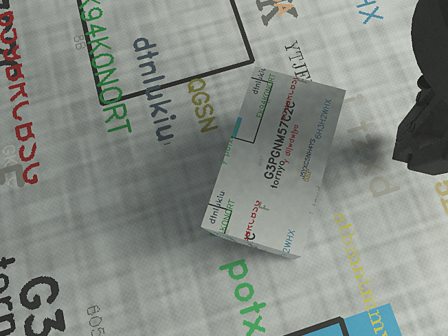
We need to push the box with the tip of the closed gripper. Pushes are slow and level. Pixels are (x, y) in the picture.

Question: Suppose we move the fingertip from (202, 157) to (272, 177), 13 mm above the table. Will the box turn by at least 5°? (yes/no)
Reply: no
